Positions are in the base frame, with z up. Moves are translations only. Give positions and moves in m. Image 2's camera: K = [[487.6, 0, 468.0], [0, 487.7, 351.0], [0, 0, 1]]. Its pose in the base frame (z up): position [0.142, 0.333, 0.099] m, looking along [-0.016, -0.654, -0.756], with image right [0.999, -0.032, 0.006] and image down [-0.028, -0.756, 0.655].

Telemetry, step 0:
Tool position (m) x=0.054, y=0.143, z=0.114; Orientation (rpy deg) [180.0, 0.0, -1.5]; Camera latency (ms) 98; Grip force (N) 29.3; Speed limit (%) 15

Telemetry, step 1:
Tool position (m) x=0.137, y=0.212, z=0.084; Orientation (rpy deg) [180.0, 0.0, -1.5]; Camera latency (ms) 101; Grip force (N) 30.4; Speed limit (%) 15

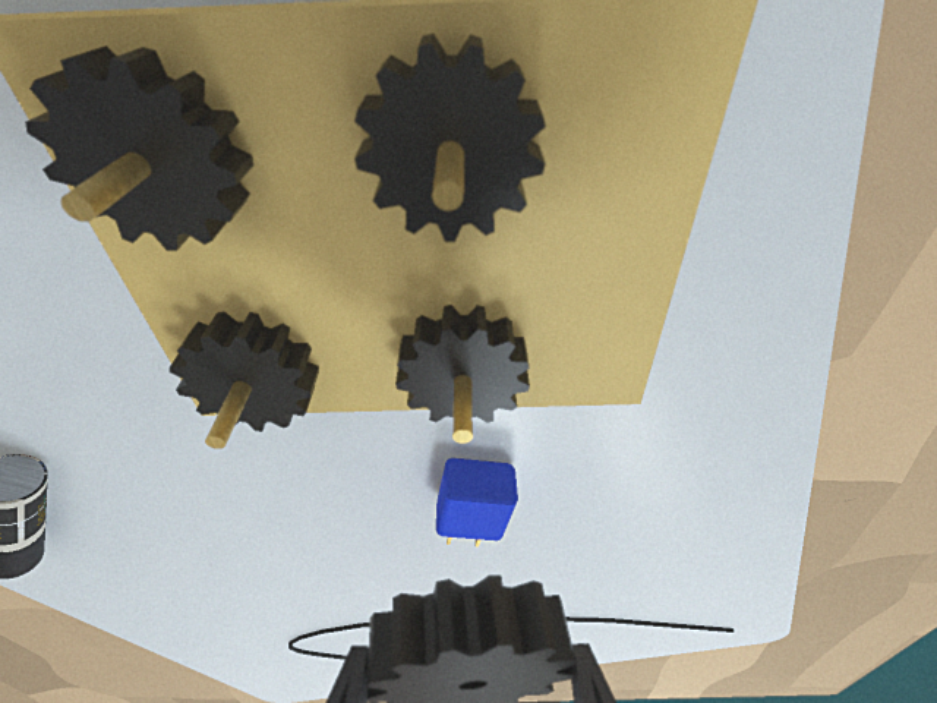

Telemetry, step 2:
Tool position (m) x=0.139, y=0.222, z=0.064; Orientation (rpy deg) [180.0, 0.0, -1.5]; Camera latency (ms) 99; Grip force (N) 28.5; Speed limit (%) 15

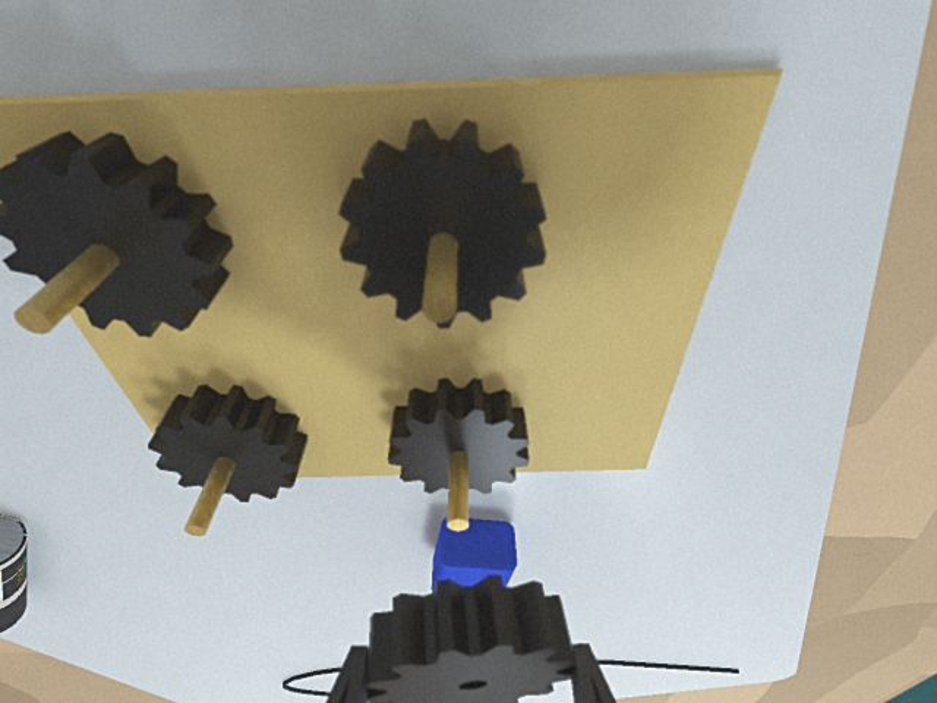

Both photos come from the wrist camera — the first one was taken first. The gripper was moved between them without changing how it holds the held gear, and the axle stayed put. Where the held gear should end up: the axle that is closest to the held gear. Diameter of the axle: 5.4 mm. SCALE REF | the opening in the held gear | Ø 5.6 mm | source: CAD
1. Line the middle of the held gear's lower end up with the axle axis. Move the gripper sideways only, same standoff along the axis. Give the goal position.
x=0.137, y=0.218, z=0.064
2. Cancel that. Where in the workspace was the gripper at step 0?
x=0.054, y=0.143, z=0.114
